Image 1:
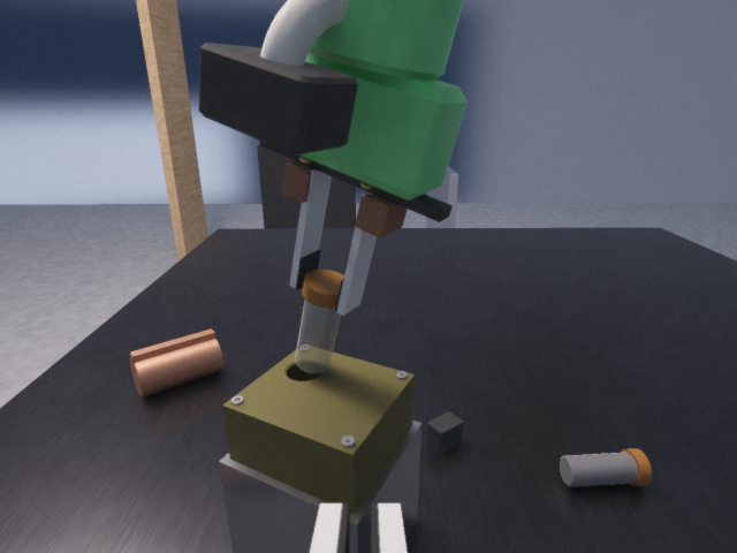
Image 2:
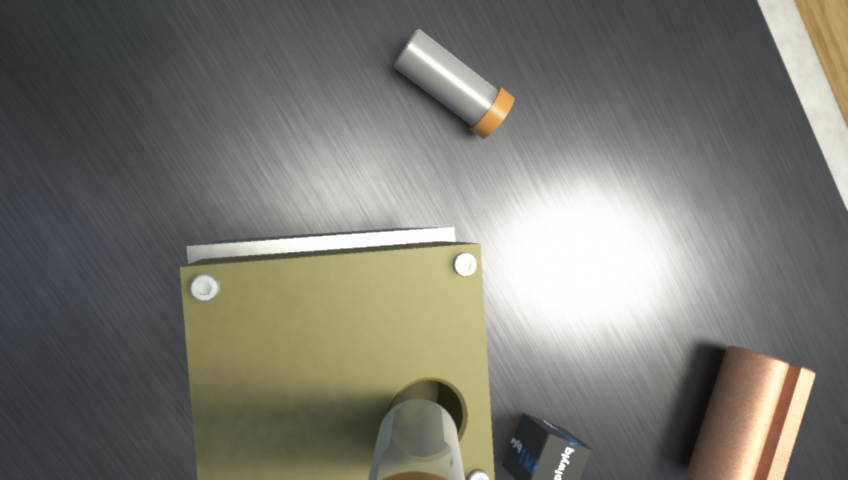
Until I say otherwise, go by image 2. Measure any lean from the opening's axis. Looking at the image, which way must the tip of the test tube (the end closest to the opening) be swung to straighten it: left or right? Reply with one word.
left
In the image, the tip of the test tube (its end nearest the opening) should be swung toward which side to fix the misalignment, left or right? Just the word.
left
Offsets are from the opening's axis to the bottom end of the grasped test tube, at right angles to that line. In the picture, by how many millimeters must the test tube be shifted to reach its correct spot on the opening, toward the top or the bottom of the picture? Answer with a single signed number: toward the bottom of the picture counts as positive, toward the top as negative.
-2.3 mm
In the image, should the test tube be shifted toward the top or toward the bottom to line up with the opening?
Toward the top
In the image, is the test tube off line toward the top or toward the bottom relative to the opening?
Toward the bottom
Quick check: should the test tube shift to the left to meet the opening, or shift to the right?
It should shift to the right.
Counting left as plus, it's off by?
4.1 mm
